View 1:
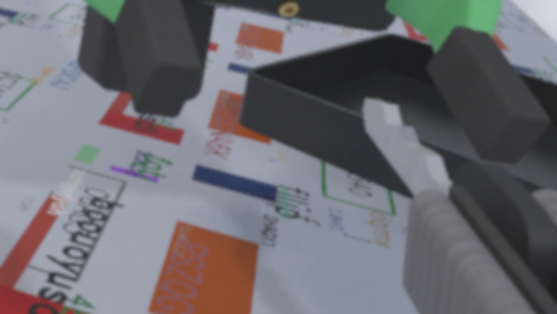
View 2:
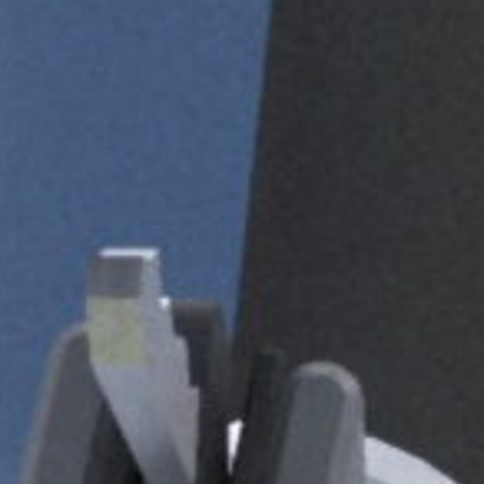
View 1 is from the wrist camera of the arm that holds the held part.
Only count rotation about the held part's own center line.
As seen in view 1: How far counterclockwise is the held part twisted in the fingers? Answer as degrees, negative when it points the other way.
-9.1
